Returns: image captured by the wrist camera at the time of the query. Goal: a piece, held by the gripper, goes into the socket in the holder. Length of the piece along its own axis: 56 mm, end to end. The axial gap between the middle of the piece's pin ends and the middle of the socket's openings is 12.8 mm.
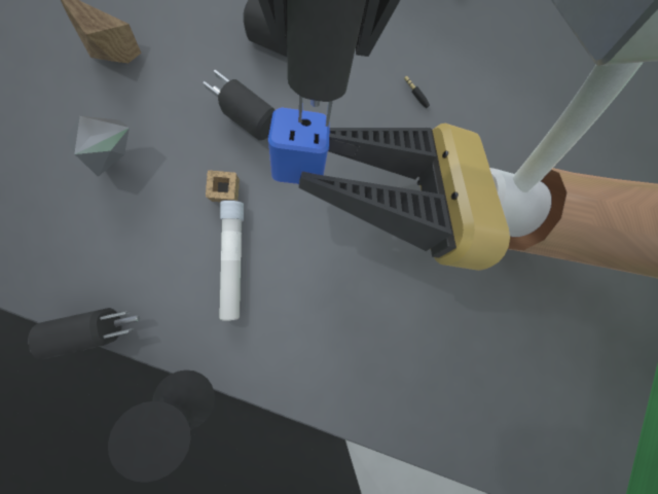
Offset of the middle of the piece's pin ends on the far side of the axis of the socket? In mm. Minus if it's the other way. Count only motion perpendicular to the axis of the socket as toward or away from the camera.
-2.5
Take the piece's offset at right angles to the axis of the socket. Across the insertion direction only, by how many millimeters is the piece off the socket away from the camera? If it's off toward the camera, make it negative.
-2.5 mm
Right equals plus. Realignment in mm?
-3.9 mm
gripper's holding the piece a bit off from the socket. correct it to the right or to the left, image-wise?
to the left
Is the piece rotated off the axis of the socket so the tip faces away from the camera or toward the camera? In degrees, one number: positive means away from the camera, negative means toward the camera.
2
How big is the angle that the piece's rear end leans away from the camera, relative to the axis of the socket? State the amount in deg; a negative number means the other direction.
-2
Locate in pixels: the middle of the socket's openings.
(305, 130)
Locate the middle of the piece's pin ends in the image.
(314, 112)
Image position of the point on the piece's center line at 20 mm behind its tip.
(318, 71)
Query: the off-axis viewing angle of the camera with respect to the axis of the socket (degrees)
50°
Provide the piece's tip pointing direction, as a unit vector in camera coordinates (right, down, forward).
[-0.14, 0.39, 0.91]
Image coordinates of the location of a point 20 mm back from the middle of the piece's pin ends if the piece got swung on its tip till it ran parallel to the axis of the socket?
(318, 69)
